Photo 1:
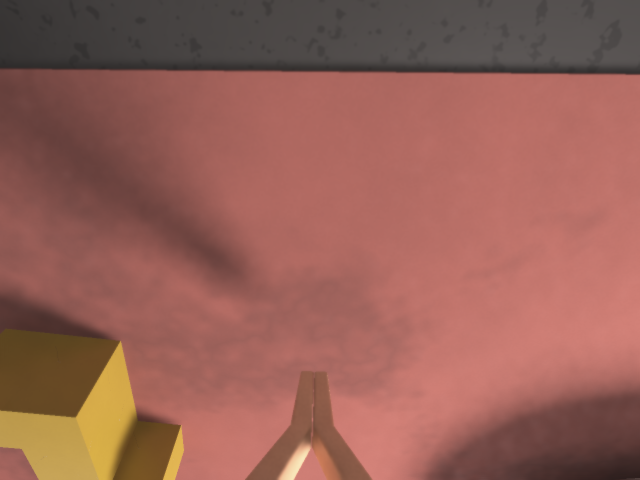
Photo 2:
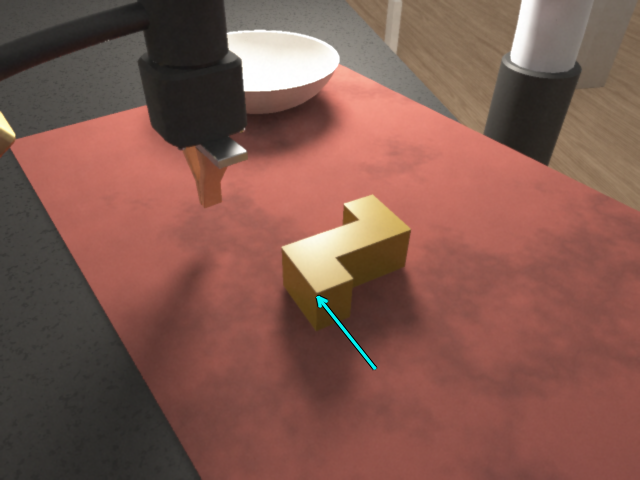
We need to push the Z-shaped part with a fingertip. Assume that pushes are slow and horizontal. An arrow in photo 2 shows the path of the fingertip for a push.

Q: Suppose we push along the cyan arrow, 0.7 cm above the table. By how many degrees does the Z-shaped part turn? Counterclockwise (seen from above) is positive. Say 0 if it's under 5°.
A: -25
